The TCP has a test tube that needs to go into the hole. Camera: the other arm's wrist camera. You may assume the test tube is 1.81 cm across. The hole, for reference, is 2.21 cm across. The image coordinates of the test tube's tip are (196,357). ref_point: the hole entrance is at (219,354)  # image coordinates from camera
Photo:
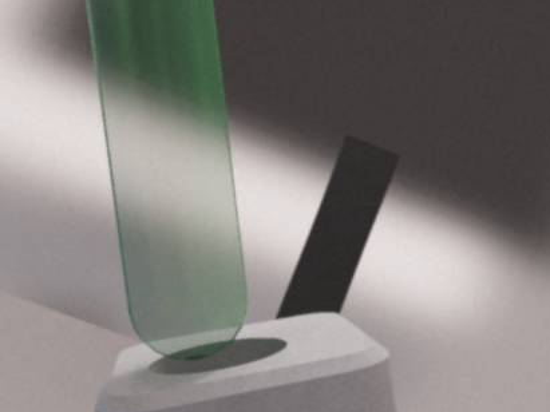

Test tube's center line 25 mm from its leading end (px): (176,201)
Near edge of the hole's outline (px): (222,369)
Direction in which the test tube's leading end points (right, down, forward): [0.10, 0.99, 0.09]
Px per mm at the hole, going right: 6.4
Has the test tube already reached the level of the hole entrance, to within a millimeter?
Yes
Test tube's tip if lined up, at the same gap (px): (218,351)
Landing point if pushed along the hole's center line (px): (197,361)
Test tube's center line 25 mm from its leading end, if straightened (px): (172,202)
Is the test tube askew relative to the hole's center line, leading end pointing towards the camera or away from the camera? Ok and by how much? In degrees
1 degree towards
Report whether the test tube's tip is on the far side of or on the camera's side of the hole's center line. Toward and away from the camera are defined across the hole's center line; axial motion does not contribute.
Camera's side
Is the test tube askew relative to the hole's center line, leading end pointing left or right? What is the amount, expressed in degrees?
1 degree left
